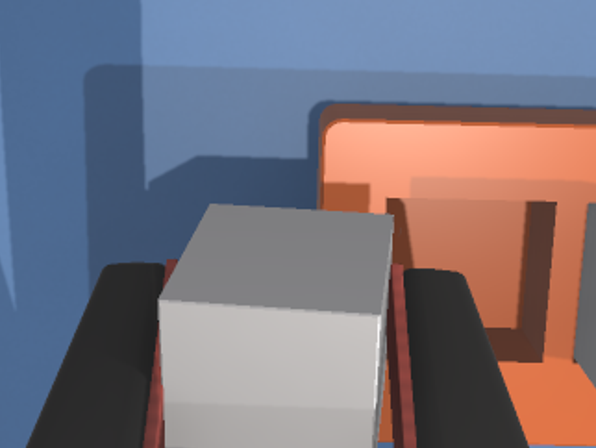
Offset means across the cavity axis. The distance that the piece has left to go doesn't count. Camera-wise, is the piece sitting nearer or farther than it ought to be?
nearer

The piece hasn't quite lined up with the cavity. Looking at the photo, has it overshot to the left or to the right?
It has overshot to the left.

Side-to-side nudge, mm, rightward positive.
20 mm

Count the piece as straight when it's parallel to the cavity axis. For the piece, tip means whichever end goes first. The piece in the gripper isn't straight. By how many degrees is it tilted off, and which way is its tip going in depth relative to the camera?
6°, tip toward the camera

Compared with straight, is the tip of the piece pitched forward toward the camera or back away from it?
The tip is pitched forward toward the camera.

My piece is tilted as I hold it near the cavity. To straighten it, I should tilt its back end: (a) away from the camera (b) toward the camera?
b

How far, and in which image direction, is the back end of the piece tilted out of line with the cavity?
10° to the left
